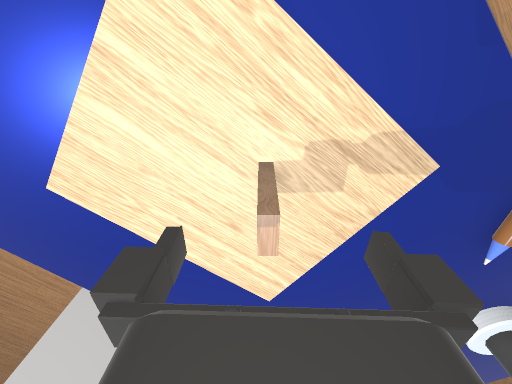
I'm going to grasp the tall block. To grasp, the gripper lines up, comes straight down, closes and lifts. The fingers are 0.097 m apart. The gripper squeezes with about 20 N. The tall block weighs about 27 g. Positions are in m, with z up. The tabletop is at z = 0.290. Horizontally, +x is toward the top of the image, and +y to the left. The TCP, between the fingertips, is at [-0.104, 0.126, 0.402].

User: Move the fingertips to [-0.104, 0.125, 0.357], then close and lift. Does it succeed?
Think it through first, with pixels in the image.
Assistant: Open fingertips: [204, 197] and [341, 200]
Their height above the table: 0.067 m
Way in: clear.
The fingers overlap it by 0.022 m from their tips.
Width at the pads: 0.014 m
Once gripped, the pads press on it head-on.
Weight: about 27 g
Center of mass: [266, 201], 0.014 m horizontally from the middle of where it's gripped
The pads can hold that.
Answer: Yes

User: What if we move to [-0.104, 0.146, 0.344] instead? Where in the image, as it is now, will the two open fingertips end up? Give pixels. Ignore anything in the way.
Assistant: [181, 187] and [308, 190]

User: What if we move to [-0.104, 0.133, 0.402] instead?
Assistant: [171, 239] and [353, 244]

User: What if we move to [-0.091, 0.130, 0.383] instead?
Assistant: [183, 200] and [351, 204]

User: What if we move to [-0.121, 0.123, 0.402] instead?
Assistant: [193, 262] and [364, 267]
